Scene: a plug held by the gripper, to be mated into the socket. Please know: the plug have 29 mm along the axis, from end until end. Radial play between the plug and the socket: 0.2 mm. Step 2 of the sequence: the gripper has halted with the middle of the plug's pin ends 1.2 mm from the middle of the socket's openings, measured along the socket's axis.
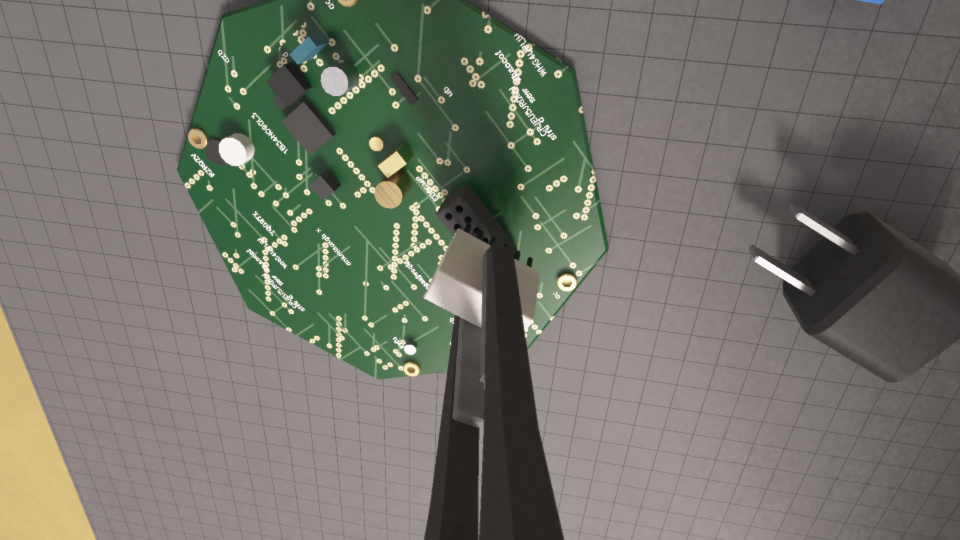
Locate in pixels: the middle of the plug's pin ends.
x=496, y=248

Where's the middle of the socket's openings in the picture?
x=475, y=239

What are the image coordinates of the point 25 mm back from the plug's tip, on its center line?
x=480, y=300

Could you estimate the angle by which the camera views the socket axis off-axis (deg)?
27°

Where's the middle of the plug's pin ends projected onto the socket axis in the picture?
x=474, y=241

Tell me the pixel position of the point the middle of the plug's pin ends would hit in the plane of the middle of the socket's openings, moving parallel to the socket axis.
x=496, y=246

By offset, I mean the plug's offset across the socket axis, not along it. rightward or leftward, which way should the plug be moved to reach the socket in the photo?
leftward

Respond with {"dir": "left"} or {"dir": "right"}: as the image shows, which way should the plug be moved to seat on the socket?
{"dir": "left"}

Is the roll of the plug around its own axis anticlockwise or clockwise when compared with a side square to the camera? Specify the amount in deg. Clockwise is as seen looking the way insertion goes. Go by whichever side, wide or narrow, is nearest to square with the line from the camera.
clockwise, 13°

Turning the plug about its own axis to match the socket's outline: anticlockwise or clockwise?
clockwise

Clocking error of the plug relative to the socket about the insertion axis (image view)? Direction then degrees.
CCW 25 deg
